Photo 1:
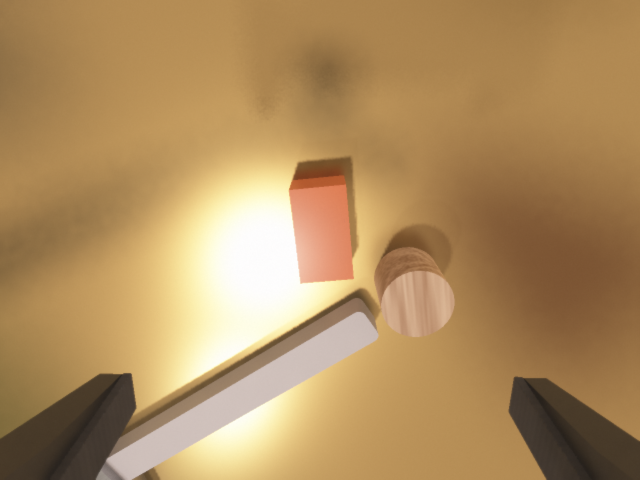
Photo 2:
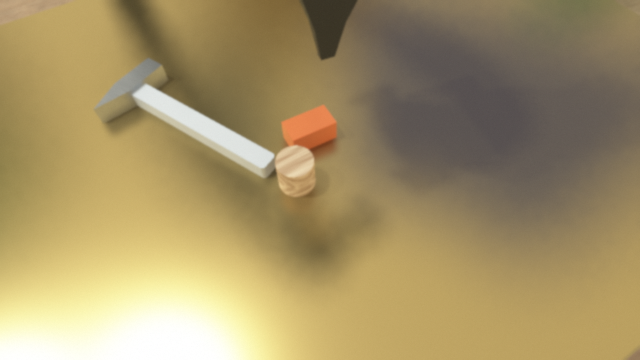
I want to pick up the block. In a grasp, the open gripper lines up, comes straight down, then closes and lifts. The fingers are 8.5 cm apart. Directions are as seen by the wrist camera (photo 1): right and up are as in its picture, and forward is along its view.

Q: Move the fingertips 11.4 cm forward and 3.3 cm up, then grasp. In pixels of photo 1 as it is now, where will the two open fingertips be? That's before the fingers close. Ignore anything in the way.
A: (232, 241) and (411, 242)

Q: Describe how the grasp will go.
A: It's held firmly, and lifts cleanly.

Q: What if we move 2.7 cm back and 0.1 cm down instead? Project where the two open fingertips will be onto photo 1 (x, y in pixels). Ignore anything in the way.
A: (70, 451) and (577, 456)

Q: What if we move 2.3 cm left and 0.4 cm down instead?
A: (32, 405) and (407, 409)

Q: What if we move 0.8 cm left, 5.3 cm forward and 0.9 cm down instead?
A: (174, 366) and (423, 369)

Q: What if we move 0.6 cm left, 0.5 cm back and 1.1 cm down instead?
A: (99, 448) and (493, 452)

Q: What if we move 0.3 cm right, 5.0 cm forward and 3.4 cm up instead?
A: (203, 239) and (458, 241)

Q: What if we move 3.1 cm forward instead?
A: (177, 355) and (466, 358)

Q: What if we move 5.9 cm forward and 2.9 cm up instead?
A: (201, 255) and (441, 256)
